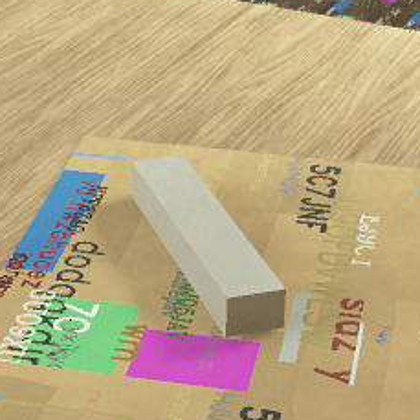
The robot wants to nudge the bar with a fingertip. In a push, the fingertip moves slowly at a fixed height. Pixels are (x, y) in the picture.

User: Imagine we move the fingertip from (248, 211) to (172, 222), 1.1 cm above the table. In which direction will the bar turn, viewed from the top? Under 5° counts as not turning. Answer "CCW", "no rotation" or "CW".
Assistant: CCW

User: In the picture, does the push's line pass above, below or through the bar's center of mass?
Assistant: Above it

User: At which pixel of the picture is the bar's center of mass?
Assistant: (202, 238)

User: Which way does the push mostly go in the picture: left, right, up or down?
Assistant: left
